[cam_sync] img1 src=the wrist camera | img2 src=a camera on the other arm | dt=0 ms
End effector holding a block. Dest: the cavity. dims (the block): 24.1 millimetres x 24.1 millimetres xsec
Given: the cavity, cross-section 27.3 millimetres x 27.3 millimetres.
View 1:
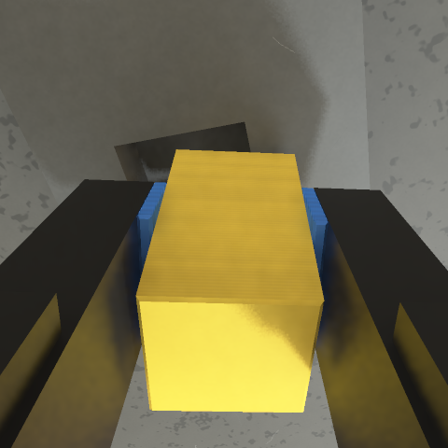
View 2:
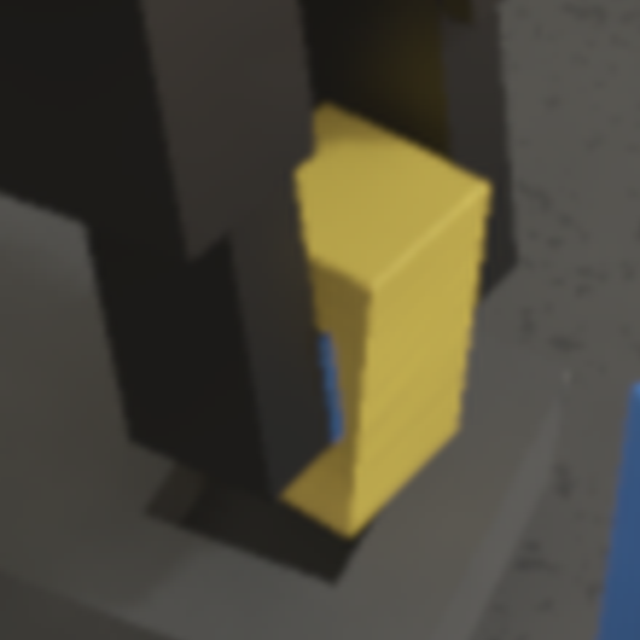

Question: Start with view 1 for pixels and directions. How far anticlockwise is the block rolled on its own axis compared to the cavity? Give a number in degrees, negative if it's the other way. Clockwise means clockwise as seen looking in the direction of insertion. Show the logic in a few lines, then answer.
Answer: Across its tip, its midline runs from [181, 198] to [286, 202]
Matched to the cavity, that would run from [182, 209] to [286, 192]
So it's rolled about 13° clockwise
Answer: -13
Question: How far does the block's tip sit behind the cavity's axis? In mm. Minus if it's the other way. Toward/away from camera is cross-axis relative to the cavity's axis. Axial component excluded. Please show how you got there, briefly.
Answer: View 1: tip at [234, 200], cavity at [195, 190]
View 2: tip at [329, 440], cavity at [281, 479]
Let g be the gap along the axis, d the offset away from view 1's camera, and s the offset to the right in view 1
s ≈ 8.6 mm
In view 1 it looks 1.2 mm out along the axis: 0.52 g + 0.85 d - 0.07 s = 1.2
In view 2 it looks 5.7 mm out along the axis: 0.68 g - 0.42 d + 0.59 s = 5.7
Solving: g = 1.6 mm, d = 1.1 mm
Answer: 1.1
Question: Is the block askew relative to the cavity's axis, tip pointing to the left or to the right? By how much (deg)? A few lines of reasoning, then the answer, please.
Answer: Tip at [234, 200]
30 mm back along its center line: [230, 296]
If it were straight, that would be at [235, 296]
The difference has a component of 5.1 px to the left
At about 6.03 px/mm, that's 5.1 / 6.03 = 0.8 mm
Its rear end leans asin(0.8 / 30) = 2° that way, so its tip points to the right
Answer: 2° right
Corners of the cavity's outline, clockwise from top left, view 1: [113, 146], [244, 121], [266, 229], [153, 249]
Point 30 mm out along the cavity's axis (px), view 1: [184, 283]
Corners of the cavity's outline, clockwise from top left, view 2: [229, 380], [415, 446], [336, 586], [140, 513]
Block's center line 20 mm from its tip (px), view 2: [337, 332]
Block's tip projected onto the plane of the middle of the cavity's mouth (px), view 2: [328, 448]
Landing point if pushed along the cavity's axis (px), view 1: [234, 197]
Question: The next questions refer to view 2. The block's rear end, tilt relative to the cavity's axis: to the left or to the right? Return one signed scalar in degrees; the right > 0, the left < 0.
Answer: -1
